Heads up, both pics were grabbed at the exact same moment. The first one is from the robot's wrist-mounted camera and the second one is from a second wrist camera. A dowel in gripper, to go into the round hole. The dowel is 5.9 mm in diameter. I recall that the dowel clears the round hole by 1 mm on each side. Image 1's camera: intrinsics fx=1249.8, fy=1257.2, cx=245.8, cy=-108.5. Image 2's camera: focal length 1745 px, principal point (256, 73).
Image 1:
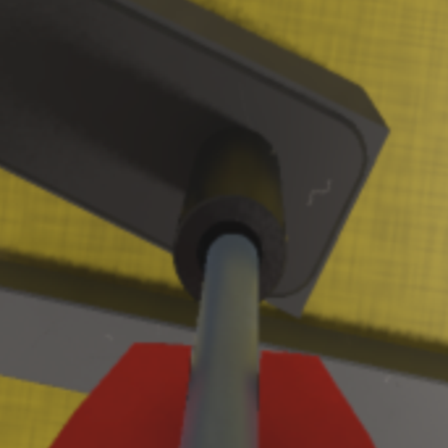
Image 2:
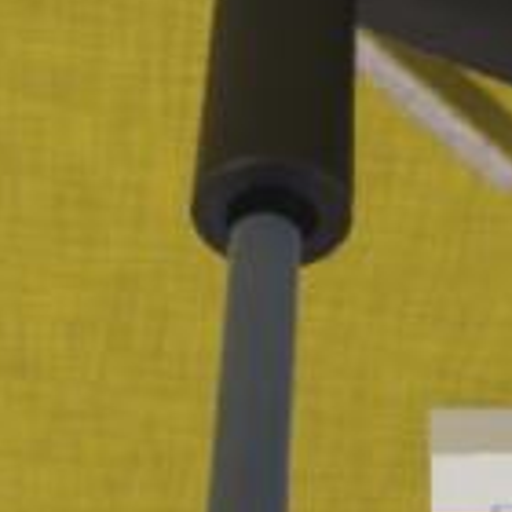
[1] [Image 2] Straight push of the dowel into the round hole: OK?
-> Yes. It's lined up and straight, so guide it straight in.
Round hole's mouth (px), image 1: (229, 253)
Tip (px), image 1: (232, 259)
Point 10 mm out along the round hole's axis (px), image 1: (227, 277)
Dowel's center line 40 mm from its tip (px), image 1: (223, 387)
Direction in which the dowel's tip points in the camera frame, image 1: [0.01, 0.02, 1.00]
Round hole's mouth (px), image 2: (271, 218)
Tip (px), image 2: (265, 238)
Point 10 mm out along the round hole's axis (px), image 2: (265, 308)
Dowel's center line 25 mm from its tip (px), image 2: (248, 492)
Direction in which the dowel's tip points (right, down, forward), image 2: [0.05, -0.65, 0.75]
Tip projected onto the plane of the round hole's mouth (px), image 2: (267, 217)
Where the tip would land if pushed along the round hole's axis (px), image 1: (232, 253)
